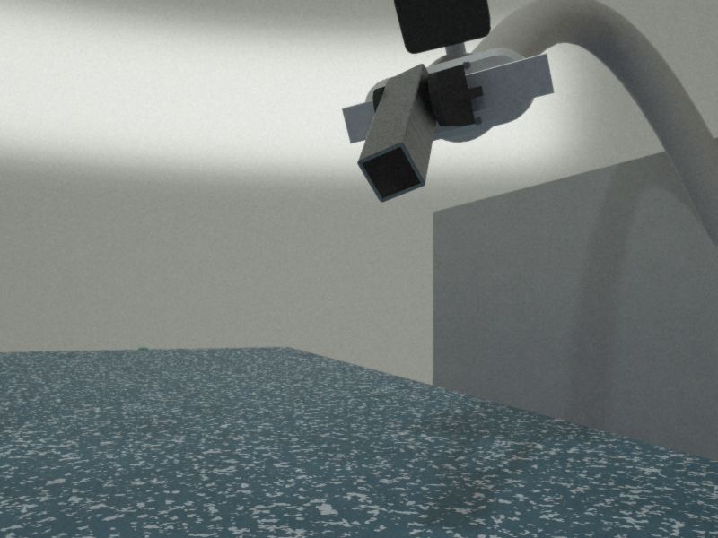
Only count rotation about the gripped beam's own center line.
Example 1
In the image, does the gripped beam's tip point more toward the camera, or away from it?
Toward
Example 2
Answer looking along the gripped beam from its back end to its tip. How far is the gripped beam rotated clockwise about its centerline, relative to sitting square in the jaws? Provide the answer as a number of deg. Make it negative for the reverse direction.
+10
